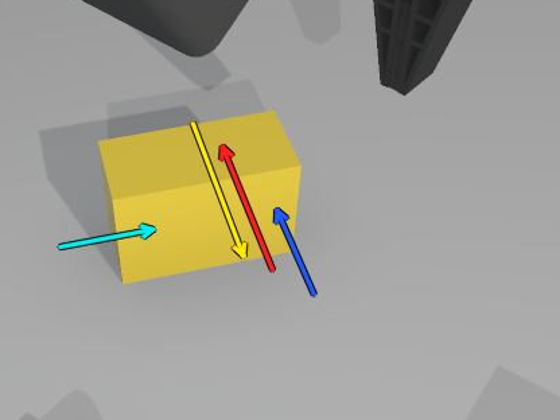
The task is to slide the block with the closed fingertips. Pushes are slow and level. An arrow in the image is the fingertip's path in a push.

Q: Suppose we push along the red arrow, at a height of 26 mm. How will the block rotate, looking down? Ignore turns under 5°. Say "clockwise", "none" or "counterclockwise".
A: counterclockwise
